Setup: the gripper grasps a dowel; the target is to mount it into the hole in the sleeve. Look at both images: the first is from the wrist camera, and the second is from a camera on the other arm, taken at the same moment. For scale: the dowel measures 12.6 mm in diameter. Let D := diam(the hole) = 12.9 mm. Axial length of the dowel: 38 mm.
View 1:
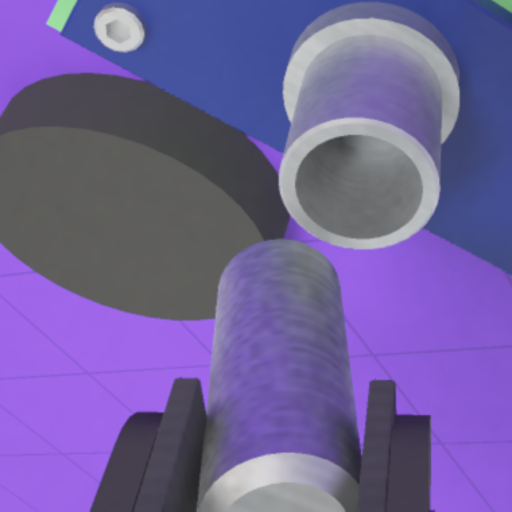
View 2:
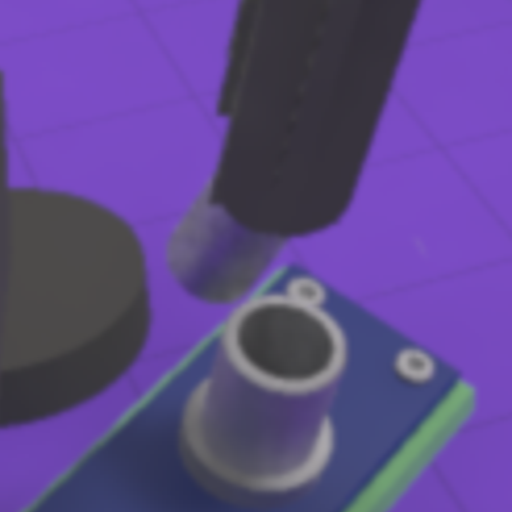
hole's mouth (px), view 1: [359, 188]
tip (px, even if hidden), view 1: [279, 287]
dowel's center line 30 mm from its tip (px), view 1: [282, 467]
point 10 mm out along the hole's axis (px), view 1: [350, 250]
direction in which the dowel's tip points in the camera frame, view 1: [-0.17, -0.39, 0.91]
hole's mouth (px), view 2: [285, 341]
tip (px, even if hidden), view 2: [207, 267]
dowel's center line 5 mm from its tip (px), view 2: [221, 248]
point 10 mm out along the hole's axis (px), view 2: [302, 290]
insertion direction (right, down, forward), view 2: [-0.21, 0.72, 0.67]
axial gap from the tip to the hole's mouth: 0.0023 m
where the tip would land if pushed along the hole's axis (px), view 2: [204, 279]
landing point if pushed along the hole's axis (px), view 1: [282, 273]

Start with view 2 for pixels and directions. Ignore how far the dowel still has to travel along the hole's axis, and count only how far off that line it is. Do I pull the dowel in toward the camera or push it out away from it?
Pull it in toward the camera, 6.5 mm.

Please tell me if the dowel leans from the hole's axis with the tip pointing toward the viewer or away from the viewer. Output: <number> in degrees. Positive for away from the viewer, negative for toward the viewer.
7.3

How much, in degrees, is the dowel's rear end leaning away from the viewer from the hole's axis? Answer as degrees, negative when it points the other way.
-7.3

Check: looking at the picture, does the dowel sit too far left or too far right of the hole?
Too far left

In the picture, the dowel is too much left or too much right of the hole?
Too much left

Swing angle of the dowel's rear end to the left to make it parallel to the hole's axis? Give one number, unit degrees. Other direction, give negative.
13.1

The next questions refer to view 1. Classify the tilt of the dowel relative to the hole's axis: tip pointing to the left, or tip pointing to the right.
left

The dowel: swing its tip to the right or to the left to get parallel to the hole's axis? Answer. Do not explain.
right

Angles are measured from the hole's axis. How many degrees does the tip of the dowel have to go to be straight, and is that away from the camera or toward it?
13.4°, toward the camera

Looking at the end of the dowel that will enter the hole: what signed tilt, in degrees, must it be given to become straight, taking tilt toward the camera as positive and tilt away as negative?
13.4°
